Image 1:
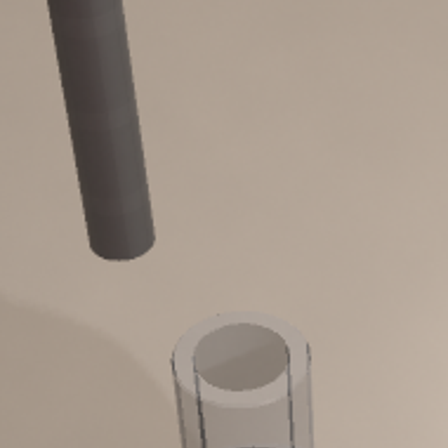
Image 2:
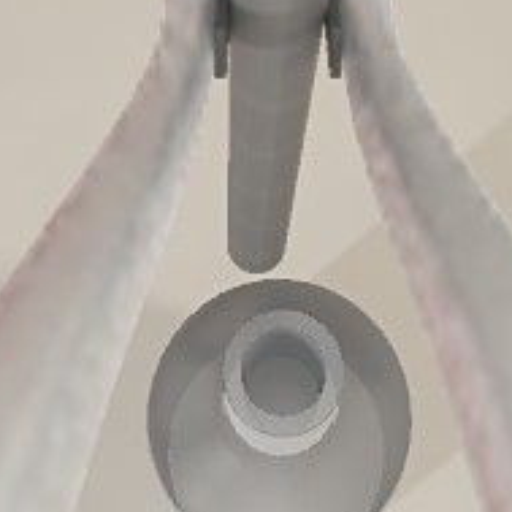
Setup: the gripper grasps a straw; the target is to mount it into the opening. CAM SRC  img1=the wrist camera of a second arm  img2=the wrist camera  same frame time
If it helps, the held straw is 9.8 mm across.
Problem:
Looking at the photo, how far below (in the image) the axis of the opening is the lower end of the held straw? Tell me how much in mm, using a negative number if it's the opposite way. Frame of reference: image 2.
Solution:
-16

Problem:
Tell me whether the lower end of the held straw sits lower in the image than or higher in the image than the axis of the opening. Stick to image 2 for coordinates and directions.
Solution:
Higher
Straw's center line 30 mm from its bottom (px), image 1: (95, 65)
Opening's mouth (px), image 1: (241, 356)
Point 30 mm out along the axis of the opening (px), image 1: (229, 211)
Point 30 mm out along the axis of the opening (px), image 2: (286, 337)
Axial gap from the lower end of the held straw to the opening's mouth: 28 mm
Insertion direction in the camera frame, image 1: [0.01, 0.64, 0.76]
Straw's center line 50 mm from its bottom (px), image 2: (267, 128)

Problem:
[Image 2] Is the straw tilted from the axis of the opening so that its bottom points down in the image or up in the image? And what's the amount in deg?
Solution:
Down, 1°

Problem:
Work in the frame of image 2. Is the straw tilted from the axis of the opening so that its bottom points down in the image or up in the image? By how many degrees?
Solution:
Down, 1°
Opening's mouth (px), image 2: (283, 370)

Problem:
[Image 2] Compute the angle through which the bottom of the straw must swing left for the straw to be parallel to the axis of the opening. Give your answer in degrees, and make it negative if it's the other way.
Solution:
-2

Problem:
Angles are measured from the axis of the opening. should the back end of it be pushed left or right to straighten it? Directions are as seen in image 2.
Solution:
left
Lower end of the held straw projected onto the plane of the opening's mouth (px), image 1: (140, 372)
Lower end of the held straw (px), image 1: (122, 240)
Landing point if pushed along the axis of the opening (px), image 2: (257, 284)
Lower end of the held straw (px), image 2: (256, 244)

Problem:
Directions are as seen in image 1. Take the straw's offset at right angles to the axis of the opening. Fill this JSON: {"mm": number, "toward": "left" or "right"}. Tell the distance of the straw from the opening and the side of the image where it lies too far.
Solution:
{"mm": 16, "toward": "left"}

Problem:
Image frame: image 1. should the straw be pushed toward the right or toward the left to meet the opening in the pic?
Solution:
toward the right
